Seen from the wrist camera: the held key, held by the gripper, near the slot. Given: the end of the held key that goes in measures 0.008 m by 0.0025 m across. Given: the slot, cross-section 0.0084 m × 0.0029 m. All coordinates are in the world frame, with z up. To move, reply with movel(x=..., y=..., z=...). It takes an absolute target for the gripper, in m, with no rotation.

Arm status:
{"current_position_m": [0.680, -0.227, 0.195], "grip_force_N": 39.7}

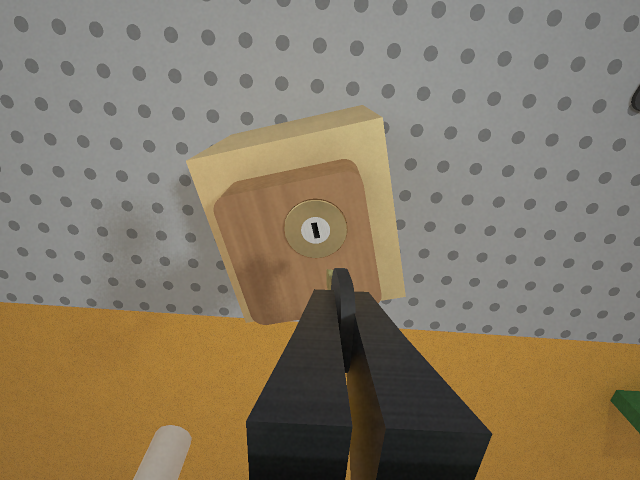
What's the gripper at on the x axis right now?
0.680
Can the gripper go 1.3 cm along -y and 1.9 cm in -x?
movel(x=0.661, y=-0.240, z=0.195)
